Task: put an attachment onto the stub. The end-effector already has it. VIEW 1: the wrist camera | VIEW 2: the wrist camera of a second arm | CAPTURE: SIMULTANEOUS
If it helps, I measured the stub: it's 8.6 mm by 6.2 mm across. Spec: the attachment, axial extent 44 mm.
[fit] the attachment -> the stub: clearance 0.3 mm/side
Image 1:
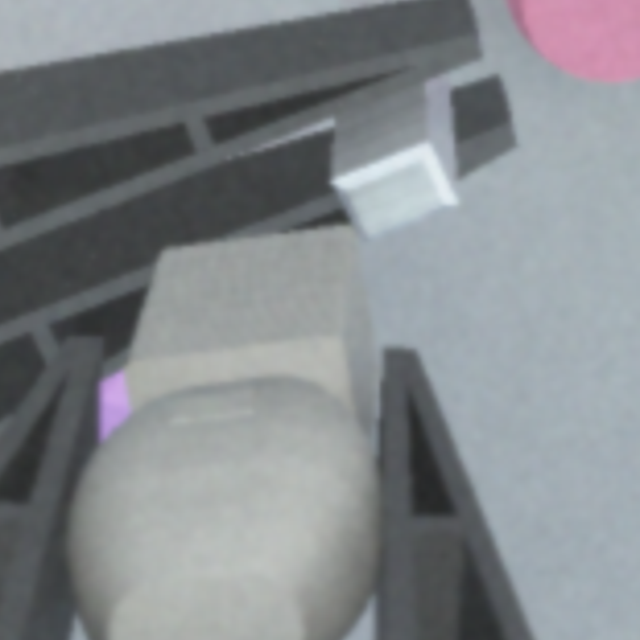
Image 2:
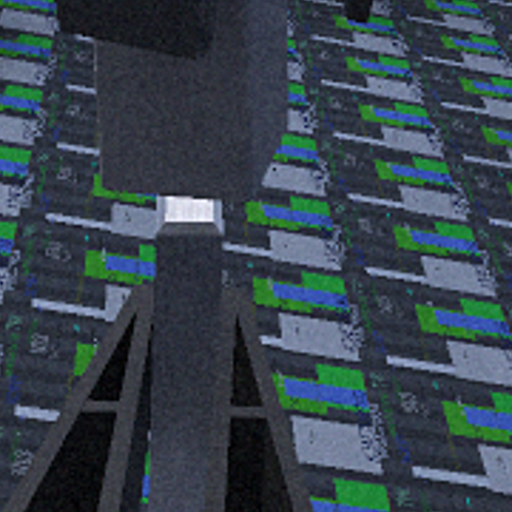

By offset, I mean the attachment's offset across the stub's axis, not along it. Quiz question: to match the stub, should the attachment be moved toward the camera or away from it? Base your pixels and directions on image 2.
Away from it
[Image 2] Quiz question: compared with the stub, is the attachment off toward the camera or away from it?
Toward it
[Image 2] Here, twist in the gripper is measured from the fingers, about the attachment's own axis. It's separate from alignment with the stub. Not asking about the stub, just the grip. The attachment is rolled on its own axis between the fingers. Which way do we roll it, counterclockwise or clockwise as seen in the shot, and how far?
Clockwise, 11.5°
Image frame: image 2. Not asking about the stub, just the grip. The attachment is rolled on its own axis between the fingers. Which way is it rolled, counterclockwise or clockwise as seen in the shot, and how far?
Counterclockwise, 11.5°
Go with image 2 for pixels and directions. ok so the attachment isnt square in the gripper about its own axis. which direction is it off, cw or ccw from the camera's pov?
ccw
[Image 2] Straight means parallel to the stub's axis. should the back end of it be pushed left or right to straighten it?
right
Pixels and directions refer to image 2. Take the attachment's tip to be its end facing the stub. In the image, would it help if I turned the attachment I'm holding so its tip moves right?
No
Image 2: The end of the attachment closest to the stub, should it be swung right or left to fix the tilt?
It should be swung left.
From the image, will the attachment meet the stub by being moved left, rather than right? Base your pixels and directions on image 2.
Yes
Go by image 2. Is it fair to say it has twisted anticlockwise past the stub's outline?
No
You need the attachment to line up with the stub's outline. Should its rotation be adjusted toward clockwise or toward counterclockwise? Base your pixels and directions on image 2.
It should be adjusted toward counterclockwise.
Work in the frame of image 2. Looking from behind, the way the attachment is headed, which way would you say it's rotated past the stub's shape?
Clockwise.
